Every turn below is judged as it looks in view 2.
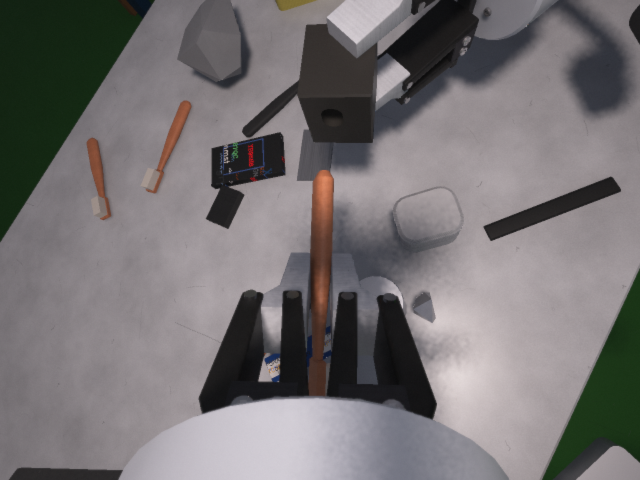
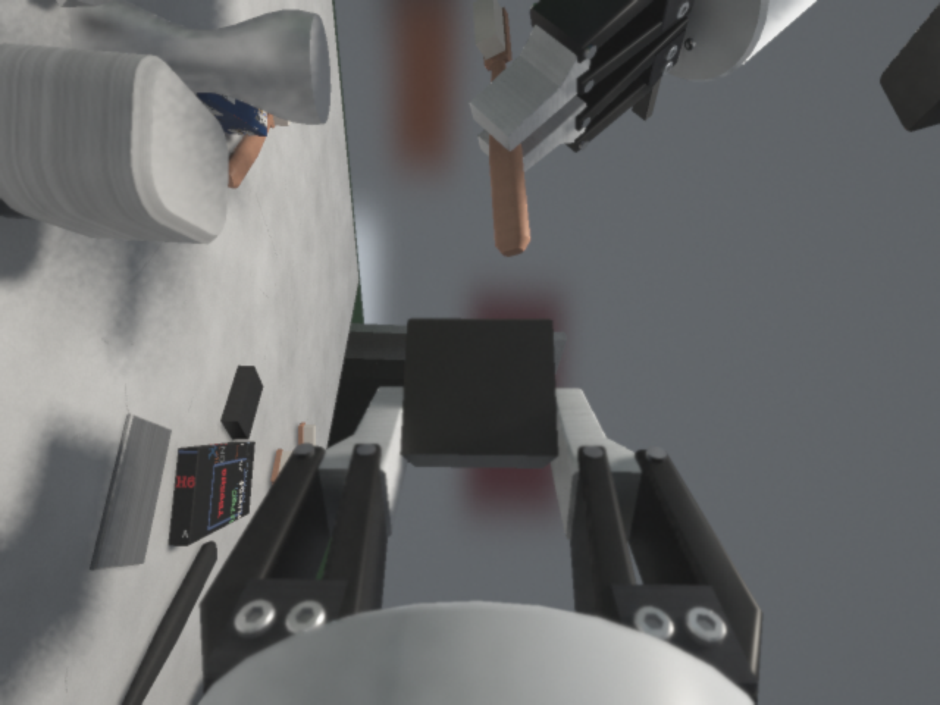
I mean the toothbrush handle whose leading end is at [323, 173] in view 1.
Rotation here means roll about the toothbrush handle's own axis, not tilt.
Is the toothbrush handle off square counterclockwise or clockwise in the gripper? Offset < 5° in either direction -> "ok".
counterclockwise
